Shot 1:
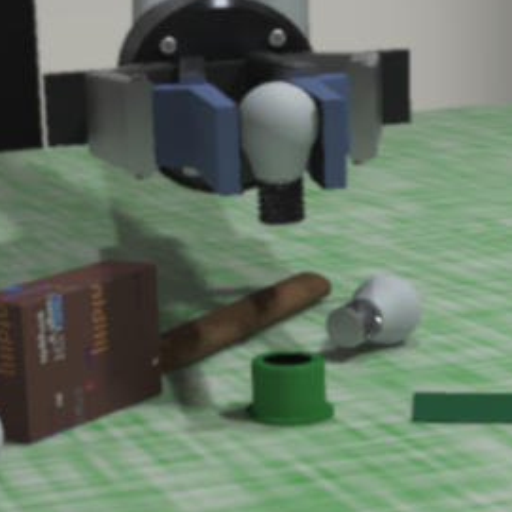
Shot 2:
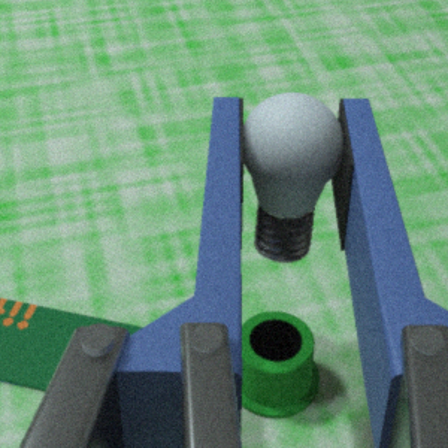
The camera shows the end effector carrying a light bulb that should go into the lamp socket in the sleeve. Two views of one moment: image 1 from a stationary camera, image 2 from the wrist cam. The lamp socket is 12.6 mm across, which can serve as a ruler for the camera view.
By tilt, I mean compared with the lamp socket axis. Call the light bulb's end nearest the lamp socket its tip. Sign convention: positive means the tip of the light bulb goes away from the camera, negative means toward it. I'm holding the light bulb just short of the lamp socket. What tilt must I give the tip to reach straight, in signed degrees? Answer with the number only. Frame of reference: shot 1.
-7

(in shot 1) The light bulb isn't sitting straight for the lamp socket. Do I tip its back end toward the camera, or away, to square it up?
Away
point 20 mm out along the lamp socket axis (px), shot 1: (285, 281)
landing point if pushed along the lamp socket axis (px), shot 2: (275, 355)

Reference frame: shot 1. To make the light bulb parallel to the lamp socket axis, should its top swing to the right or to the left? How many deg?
right, 1°

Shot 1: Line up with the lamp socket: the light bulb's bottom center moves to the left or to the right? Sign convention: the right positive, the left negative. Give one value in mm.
0

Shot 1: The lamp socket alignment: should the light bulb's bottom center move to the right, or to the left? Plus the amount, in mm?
0 mm
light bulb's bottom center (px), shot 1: (282, 220)
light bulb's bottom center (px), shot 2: (282, 246)
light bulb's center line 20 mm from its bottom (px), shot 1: (277, 142)
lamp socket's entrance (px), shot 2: (275, 340)
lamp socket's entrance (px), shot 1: (287, 359)
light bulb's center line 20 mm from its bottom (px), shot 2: (289, 165)
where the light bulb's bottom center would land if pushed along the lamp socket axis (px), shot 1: (286, 354)
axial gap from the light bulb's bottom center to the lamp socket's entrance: 35 mm

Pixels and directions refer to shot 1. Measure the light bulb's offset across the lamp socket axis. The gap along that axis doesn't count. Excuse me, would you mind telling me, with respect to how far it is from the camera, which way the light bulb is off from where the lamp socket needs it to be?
Too far from the camera

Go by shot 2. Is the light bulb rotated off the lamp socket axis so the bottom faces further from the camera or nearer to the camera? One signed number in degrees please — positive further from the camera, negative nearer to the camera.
-7

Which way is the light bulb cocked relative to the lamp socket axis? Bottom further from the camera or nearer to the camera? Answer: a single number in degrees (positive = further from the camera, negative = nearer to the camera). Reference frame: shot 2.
-7

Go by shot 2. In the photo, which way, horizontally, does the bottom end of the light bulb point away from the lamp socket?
Left
